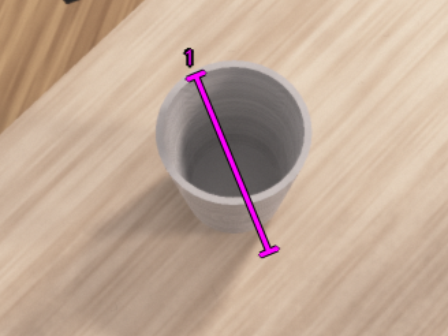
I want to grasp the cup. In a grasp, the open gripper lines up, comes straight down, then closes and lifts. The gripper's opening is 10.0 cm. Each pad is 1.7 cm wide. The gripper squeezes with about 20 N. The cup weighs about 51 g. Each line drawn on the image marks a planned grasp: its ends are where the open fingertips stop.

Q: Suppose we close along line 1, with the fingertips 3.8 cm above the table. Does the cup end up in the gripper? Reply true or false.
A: true
